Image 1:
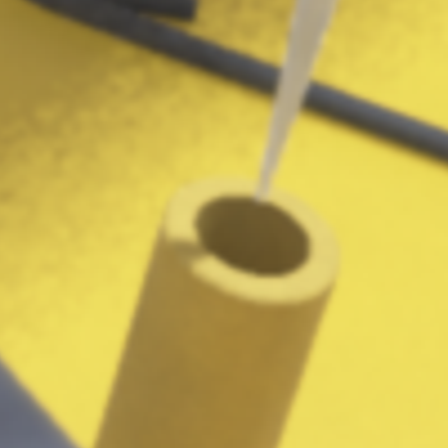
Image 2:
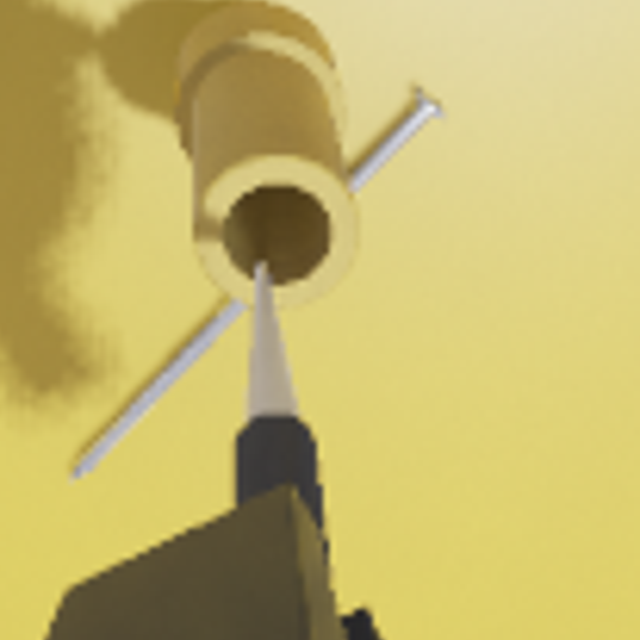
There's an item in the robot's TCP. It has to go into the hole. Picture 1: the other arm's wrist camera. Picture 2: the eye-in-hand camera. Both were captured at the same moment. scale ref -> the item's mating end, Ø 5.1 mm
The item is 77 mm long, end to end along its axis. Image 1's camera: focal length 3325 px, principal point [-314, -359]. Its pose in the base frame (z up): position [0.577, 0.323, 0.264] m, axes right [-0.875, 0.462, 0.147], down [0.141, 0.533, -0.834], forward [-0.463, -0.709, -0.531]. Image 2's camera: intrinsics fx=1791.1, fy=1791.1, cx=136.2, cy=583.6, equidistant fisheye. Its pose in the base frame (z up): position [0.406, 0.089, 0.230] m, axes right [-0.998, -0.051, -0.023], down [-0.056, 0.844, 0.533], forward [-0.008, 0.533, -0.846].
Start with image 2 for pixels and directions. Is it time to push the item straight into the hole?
Yes. It's lined up and straight, so slide it straight in.
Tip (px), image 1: [260, 198]
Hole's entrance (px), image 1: [252, 235]
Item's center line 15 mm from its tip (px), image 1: [295, 73]
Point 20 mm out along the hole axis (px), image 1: [304, 73]
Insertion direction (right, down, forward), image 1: [-0.15, 0.83, 0.53]
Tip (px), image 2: [261, 266]
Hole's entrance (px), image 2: [277, 234]
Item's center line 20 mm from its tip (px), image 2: [267, 346]
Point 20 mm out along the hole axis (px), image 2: [287, 312]
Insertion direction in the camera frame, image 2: [0.02, -0.53, 0.85]
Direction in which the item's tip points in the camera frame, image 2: [0.04, -0.51, 0.86]
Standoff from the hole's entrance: 6 mm
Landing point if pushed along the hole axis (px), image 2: [258, 244]
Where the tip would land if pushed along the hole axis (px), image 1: [244, 247]
